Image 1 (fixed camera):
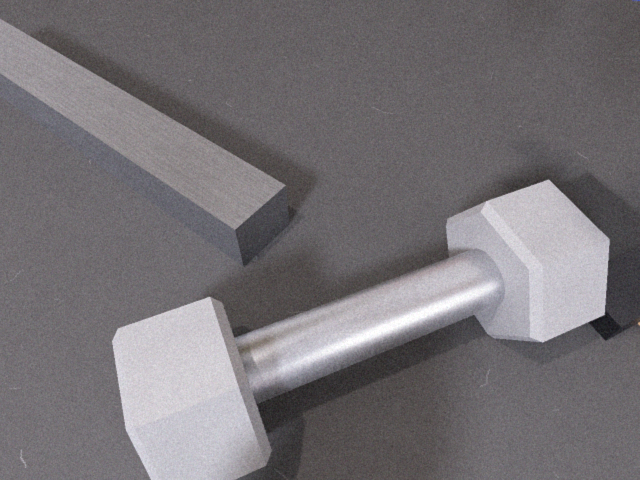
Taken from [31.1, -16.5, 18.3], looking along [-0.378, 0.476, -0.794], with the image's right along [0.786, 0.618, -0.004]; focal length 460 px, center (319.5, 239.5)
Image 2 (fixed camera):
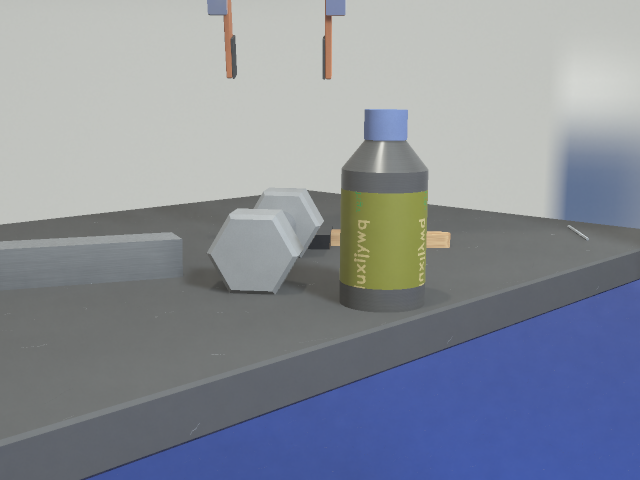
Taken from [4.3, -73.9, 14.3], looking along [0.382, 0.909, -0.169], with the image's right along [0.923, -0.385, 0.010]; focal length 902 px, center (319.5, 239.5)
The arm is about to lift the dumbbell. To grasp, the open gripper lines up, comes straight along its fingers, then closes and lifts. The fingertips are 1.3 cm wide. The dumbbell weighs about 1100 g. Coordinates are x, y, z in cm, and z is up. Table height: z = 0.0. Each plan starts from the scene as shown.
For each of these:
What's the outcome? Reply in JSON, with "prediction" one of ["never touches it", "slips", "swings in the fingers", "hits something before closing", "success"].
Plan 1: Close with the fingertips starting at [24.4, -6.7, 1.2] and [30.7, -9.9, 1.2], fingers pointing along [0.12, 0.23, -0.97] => {"prediction": "success"}
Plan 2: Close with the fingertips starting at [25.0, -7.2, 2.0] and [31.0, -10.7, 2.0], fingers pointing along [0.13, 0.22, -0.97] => {"prediction": "success"}
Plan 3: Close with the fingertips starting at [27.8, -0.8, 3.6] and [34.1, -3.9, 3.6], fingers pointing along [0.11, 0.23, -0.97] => {"prediction": "slips"}
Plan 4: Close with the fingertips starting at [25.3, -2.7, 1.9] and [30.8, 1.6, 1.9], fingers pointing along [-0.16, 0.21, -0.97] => {"prediction": "slips"}
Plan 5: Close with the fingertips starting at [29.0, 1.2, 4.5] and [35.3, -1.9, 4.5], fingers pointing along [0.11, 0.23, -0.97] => {"prediction": "never touches it"}
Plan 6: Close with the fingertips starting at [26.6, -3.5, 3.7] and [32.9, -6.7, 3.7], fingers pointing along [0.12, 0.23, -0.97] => {"prediction": "slips"}
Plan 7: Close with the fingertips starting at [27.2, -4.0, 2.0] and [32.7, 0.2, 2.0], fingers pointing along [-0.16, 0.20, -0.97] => {"prediction": "swings in the fingers"}
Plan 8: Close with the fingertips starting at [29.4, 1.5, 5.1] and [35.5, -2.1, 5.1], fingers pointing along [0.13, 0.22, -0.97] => {"prediction": "never touches it"}
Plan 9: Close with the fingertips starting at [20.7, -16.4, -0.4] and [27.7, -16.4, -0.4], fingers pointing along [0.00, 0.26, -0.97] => {"prediction": "hits something before closing"}
